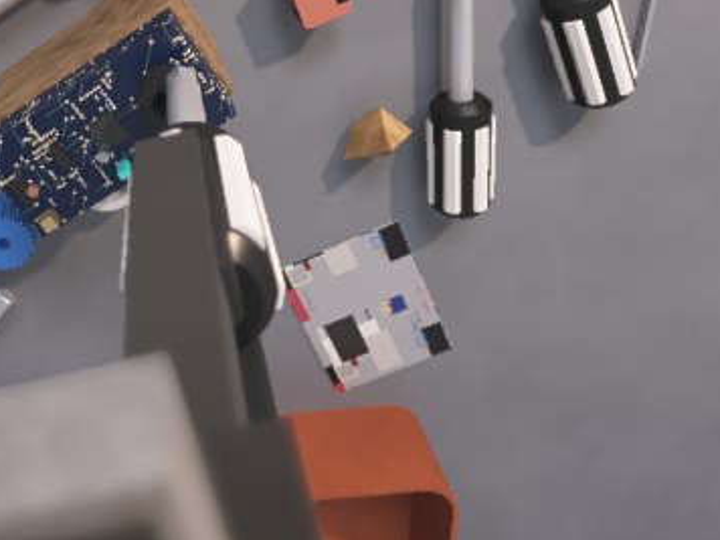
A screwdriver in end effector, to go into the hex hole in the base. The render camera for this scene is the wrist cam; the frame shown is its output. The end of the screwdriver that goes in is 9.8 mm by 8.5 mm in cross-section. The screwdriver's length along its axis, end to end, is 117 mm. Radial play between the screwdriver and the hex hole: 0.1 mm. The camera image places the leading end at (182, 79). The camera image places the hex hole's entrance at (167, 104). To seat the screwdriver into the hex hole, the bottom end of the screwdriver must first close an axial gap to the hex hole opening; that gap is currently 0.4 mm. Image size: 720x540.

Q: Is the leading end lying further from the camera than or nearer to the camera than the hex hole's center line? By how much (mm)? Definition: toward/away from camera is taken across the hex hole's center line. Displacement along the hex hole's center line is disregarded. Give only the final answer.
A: Nearer, 7 mm
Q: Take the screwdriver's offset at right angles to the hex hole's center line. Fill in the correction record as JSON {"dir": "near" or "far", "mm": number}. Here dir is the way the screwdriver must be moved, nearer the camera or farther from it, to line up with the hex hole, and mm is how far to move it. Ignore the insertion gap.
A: {"dir": "far", "mm": 7}
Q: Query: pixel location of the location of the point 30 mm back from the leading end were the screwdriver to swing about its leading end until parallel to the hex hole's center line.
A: (190, 119)
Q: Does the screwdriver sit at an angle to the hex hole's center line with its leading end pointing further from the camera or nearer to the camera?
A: Further
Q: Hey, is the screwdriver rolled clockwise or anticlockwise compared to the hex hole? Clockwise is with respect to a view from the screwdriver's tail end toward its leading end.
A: Clockwise
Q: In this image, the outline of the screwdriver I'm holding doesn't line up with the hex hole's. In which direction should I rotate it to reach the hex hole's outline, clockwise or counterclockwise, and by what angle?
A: Counterclockwise, 19°.
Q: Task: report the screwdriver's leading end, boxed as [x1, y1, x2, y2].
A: [169, 67, 195, 92]
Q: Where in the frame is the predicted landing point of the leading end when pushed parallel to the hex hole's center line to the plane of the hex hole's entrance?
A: (182, 79)
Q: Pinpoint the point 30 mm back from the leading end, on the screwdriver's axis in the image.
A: (185, 115)
